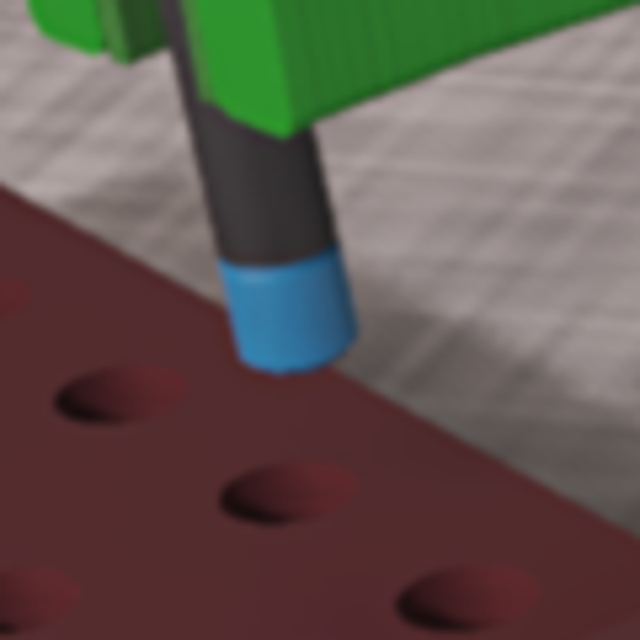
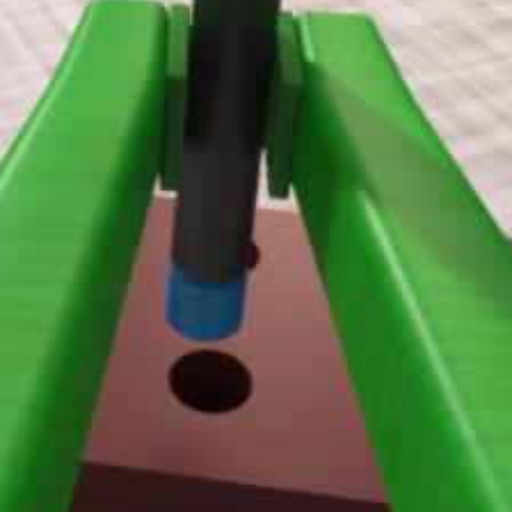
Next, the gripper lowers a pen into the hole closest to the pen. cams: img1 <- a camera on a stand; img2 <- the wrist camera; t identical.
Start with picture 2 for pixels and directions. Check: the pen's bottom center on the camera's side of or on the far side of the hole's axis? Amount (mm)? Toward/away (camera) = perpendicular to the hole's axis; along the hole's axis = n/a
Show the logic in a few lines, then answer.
Picture 2: bottom at (203, 322), hole at (210, 380)
Picture 1: bottom at (302, 351), hole at (287, 492)
Let g be the gap along the axis, d the offset away from picture 2's camera, and s the offset to the right in picture 2
s ≈ -1.6 mm
In picture 2 it looks 6.4 mm out along the axis: 0.69 g + 0.72 d + 0.01 s = 6.4
In picture 1 it looks 10.2 mm out along the axis: 0.9 g - 0.21 d + 0.38 s = 10.2
Solving: g = 11.5 mm, d = -2.1 mm
Final answer: Camera's side, 2.1 mm
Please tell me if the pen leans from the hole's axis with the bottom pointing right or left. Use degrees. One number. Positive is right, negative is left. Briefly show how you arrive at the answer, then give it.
Bottom at (203, 322)
30 mm back along its center line: (226, 97)
If it were straight, that would be at (224, 109)
The difference has a component of 0.4 px right
At about 9.44 px/mm, that's 0.4 / 9.44 = 0.0 mm
Its back end leans asin(0.0 / 30) = 0° that way
Final answer: 0
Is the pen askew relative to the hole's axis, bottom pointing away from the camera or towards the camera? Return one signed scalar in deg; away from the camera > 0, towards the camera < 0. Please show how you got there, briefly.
If it were straight, the pen would be seen about 46° from end-on
It's seen about 51° from end-on
Its back end leans 51 - 46 = 5° away from the camera, so its bottom points towards the camera
Final answer: -5
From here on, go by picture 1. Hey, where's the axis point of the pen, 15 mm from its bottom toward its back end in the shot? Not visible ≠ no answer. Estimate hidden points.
(261, 169)
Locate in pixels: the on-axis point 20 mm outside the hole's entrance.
(251, 248)
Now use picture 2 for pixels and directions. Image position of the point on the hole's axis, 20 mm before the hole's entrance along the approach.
(224, 256)
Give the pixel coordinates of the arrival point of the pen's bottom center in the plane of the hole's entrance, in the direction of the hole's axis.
(196, 392)
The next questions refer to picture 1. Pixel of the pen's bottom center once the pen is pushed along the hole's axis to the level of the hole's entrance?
(323, 490)
